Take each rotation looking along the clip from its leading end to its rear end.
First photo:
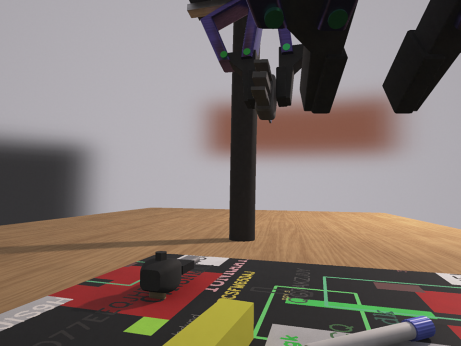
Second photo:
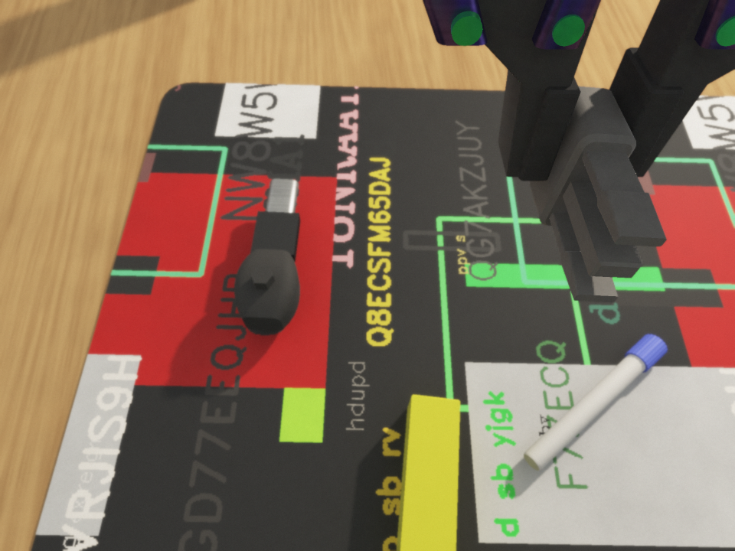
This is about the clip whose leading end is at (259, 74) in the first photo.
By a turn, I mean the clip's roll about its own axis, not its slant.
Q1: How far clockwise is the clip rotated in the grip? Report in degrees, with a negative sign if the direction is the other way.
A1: 5

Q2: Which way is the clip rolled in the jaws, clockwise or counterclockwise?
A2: clockwise
